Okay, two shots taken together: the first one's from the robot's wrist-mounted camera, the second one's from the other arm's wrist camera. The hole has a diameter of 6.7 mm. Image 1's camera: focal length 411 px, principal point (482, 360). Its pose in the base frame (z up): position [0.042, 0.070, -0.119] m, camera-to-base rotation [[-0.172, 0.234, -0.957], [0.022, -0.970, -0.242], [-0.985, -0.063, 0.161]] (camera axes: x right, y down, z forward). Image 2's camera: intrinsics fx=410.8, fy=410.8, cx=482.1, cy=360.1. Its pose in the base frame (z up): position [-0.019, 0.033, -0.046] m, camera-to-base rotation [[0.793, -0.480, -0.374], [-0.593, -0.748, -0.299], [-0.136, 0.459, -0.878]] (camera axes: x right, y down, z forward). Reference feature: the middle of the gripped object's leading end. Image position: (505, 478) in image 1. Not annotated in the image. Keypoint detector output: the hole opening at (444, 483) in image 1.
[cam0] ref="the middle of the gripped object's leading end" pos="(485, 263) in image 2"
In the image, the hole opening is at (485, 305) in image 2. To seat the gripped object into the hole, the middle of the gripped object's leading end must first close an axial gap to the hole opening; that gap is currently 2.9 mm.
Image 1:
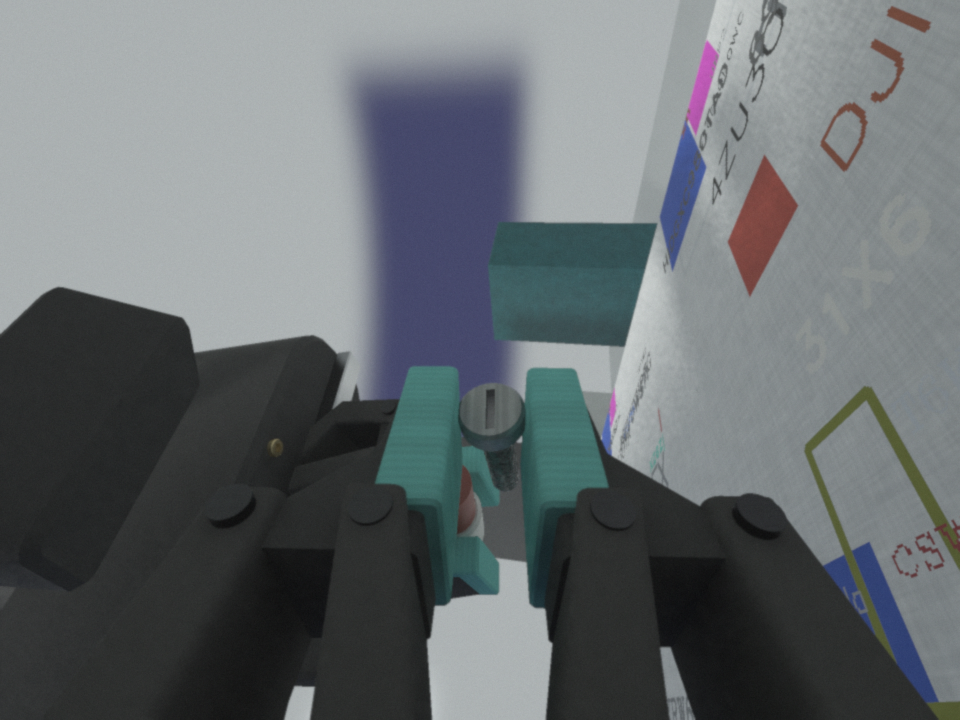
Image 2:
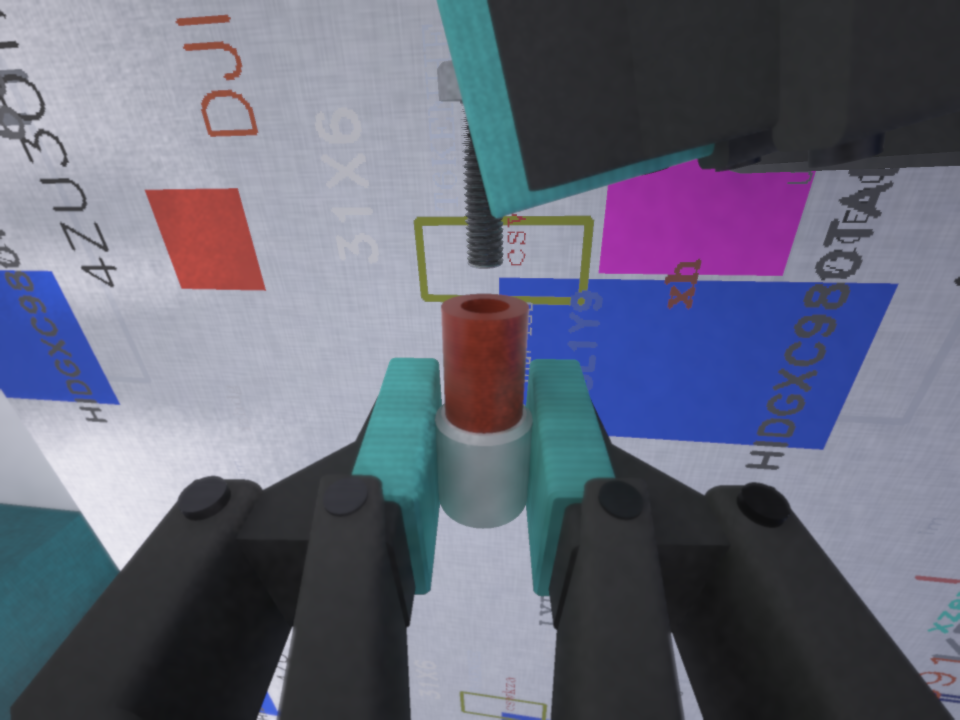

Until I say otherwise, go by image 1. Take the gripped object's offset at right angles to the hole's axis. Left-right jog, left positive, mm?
13.2 mm

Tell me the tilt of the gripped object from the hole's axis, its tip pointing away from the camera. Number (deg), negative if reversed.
-3

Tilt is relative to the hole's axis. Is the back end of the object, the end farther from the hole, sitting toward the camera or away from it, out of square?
Away from it

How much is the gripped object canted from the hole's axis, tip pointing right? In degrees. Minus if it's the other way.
+5
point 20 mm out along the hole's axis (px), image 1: (432, 439)
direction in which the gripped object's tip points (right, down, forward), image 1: [0.14, 0.65, 0.74]
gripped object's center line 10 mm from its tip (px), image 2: (483, 198)
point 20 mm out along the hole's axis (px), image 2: (486, 137)
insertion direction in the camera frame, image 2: [-0.01, 0.91, 0.42]
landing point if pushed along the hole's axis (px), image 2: (485, 281)
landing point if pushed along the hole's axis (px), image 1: (505, 484)

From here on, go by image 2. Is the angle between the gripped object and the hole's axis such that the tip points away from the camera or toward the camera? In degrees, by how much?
6 deg away
